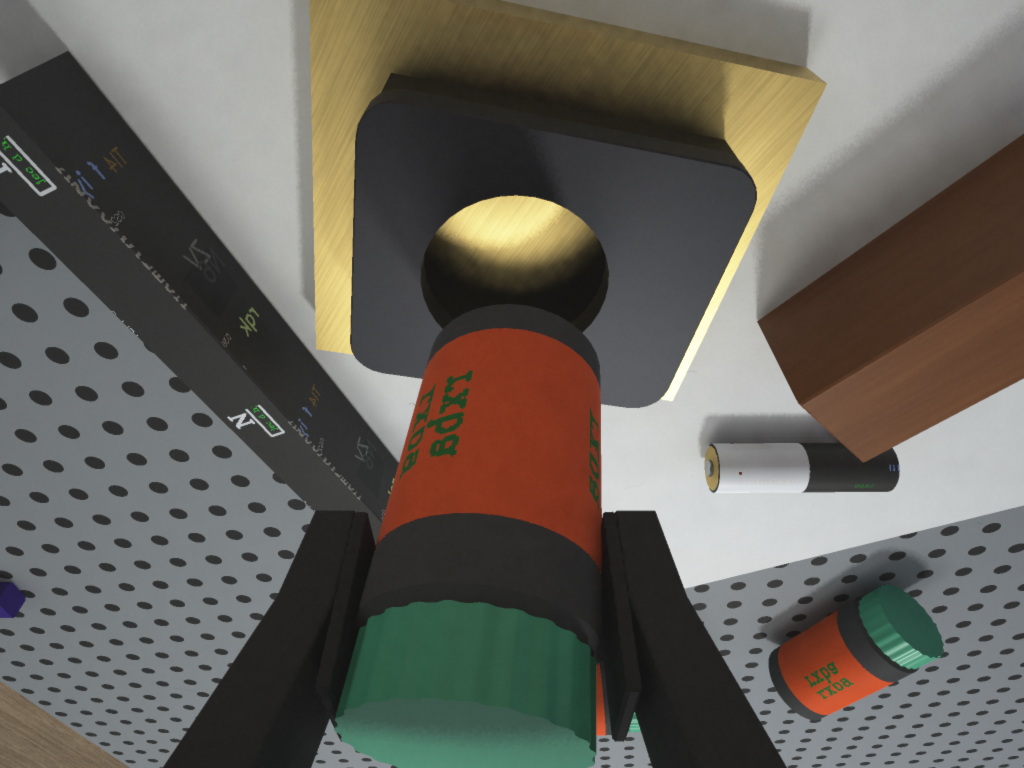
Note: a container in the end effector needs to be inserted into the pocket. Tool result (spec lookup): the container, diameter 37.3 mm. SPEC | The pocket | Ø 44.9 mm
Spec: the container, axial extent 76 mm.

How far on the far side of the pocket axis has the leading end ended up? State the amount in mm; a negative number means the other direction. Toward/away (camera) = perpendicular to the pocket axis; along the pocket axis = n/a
7.1
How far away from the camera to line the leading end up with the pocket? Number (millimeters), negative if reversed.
-7.1
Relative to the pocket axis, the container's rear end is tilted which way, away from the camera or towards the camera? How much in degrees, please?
away, 3°
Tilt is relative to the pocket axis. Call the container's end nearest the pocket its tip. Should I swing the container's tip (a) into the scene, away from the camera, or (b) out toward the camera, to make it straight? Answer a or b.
a
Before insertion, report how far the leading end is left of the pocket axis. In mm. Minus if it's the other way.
0.0
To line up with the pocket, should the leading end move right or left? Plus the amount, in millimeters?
0.0 mm
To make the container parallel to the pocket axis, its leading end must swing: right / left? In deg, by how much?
left, 5°
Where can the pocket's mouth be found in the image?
(514, 284)
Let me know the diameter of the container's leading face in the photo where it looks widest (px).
151 px
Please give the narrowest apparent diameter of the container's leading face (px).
110 px
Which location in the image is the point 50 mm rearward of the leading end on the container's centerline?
(487, 573)
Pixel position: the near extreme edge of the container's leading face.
(514, 306)
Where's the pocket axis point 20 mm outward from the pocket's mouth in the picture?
(515, 334)
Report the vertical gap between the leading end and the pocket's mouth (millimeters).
22.1 mm
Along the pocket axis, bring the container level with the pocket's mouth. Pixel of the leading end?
(514, 309)
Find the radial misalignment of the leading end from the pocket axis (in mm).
7.1 mm
